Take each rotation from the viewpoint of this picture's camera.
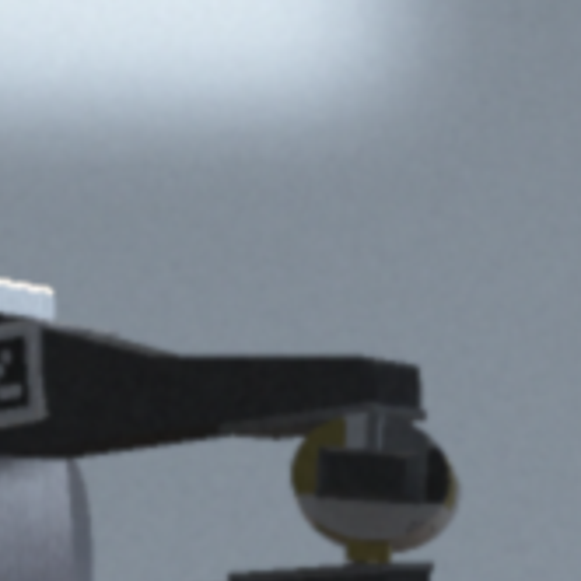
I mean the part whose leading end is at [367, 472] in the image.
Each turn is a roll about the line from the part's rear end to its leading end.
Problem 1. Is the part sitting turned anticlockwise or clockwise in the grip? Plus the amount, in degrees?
clockwise, 6.9°
